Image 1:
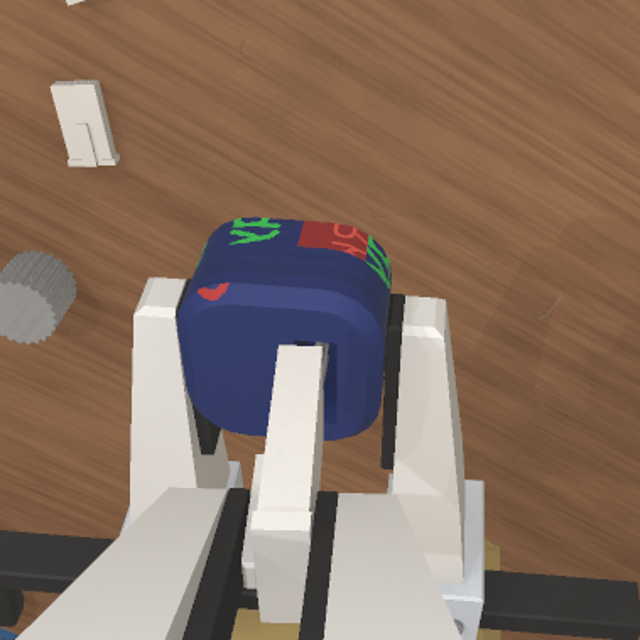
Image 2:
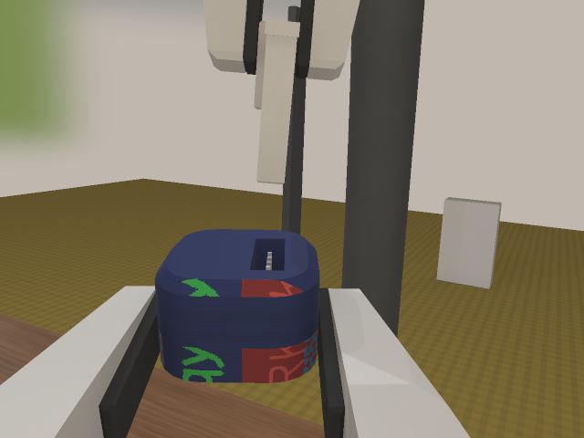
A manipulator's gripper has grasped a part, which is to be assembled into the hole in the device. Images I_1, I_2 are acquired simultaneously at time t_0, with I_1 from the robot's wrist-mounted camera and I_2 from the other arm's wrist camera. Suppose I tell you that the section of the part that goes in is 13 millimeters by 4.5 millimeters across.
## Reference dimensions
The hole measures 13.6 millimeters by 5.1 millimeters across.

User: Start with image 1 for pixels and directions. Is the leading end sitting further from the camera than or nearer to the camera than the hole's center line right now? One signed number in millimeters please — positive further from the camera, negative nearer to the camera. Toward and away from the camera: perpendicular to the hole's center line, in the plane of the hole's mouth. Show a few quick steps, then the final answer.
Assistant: Image 1: leading end at (302, 388), hole at (316, 383)
Image 2: leading end at (271, 174), hole at (268, 253)
Let g be the gap along the axis, d the offset away from image 1's camera, and s the offset to the right in image 1
s ≈ -1.4 mm
In image 1 it looks 0.8 mm out along the axis: 0.69 g + 0.73 d + 0.01 s = 0.8
In image 2 it looks 13.7 mm out along the axis: 0.93 g - 0.37 d - 0.08 s = 13.7
Solving: g = 10.9 mm, d = -9.2 mm
Answer: -9.2
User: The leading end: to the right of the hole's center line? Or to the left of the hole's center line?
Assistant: Left
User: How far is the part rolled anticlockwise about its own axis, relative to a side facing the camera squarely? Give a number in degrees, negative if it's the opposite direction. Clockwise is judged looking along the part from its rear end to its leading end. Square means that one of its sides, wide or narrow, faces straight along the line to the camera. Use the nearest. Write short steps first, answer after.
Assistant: Across its leading end, its midline runs from (281, 388) to (323, 389)
Square to the camera, that would run from (281, 386) to (323, 390)
So it's rolled about 6° anticlockwise
Answer: 6
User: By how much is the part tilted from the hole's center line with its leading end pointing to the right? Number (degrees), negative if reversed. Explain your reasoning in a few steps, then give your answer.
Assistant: Leading end at (302, 388)
20 mm back along its center line: (287, 538)
If it were straight, that would be at (271, 534)
The difference has a component of 16.4 px to the right
At about 10.81 px/mm, that's 16.4 / 10.81 = 1.5 mm
Its rear end leans asin(1.5 / 20) = 4° that way, so its leading end points to the left
Answer: -4
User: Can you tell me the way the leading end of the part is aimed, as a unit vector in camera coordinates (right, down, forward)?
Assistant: [0.00, -0.69, 0.72]
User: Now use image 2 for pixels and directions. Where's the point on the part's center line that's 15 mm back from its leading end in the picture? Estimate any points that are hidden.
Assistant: (278, 85)
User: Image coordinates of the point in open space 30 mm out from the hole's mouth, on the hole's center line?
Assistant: (269, 58)
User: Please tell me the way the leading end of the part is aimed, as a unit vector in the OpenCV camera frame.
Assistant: [-0.09, 0.94, 0.33]
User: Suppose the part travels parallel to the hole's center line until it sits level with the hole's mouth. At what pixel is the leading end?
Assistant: (271, 233)
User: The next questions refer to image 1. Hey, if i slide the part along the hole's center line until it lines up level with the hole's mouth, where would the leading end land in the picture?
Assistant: (315, 325)
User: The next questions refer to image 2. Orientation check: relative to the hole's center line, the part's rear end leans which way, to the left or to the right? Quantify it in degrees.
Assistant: 4 deg right
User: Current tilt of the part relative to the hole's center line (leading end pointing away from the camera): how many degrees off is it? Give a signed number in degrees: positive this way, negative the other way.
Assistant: 1
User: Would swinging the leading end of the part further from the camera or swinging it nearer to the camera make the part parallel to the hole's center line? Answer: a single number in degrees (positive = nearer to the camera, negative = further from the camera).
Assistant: 1
